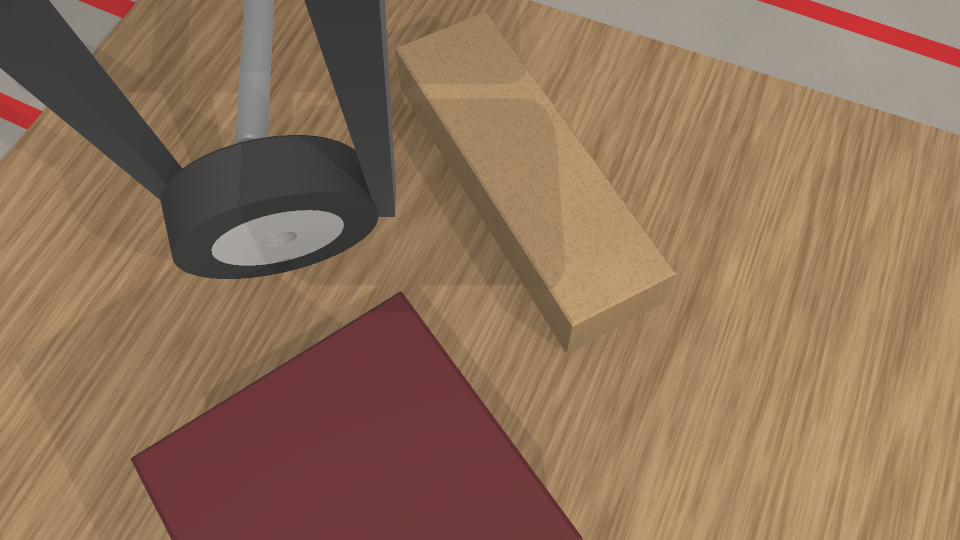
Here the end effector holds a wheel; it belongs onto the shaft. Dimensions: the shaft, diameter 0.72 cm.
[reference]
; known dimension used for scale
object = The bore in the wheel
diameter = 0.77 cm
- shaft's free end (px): [250, 146]
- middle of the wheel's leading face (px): [265, 184]
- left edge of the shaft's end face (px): [237, 144]
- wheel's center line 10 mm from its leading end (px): [275, 225]
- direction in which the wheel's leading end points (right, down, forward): [-0.29, -0.92, 0.27]
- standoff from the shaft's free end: 11 mm
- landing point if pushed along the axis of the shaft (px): [267, 143]
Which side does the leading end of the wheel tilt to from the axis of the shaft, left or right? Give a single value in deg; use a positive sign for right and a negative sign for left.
-14.8
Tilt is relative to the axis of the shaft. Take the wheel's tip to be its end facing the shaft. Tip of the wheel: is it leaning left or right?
Left.
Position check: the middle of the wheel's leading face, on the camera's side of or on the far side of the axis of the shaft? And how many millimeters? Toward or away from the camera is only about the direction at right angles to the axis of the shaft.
camera's side, 1 mm
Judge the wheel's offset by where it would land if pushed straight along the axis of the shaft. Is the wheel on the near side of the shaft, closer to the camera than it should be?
Yes
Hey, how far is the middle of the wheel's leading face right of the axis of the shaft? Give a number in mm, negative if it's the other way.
4
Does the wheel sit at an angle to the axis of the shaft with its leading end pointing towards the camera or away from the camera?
towards
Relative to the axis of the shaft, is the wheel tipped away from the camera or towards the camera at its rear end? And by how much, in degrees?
away, 7.3 degrees
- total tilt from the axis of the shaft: 16.5 degrees
